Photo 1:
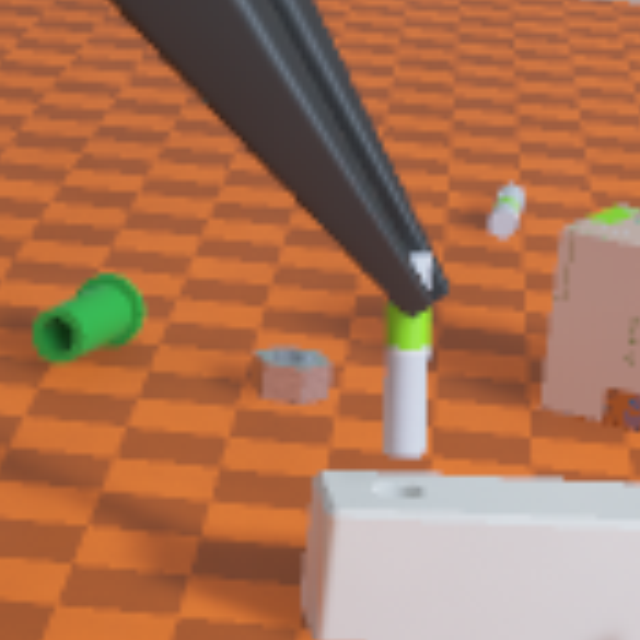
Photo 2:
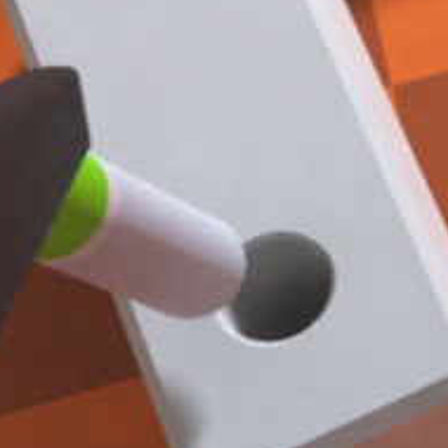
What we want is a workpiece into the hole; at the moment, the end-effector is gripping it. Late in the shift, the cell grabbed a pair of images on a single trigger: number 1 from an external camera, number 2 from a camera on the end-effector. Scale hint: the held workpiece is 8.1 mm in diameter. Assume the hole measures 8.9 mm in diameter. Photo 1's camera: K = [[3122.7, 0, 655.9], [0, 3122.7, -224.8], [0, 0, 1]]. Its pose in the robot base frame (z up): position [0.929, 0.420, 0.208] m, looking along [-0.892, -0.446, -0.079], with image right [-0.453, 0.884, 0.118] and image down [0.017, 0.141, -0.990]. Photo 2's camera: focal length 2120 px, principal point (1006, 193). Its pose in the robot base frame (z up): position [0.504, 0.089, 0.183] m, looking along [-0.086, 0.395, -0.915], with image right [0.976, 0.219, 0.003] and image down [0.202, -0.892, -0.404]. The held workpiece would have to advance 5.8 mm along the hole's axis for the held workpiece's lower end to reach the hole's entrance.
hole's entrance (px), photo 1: (398, 490)
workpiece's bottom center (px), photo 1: (403, 454)
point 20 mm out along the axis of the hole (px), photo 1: (410, 385)
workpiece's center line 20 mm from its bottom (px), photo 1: (406, 346)
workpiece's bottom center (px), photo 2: (201, 271)
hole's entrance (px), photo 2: (273, 288)
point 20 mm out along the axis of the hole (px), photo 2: (185, 185)
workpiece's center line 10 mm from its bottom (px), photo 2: (131, 238)
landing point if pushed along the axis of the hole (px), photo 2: (226, 298)
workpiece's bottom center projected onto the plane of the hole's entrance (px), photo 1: (400, 484)

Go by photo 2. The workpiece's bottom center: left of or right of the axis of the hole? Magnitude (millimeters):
left, 4 mm

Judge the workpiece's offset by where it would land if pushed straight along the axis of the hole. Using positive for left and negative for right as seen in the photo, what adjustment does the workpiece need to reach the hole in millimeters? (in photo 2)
-4 mm

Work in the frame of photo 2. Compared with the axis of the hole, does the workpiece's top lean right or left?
left

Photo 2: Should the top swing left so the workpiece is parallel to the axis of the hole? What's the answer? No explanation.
no

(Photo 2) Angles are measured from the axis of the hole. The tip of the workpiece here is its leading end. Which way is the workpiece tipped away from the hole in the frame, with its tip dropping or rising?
rising

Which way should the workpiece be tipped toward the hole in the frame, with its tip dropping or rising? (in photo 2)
dropping

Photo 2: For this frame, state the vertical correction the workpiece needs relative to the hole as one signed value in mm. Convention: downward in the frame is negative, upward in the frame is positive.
+1 mm

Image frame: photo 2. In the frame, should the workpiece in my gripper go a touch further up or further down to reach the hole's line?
up

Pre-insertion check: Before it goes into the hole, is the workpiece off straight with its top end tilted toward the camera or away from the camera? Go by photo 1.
Its top end is tilted 11° away from the camera.

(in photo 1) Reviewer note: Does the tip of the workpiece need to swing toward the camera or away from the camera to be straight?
The tip needs to swing 11° away from the camera.
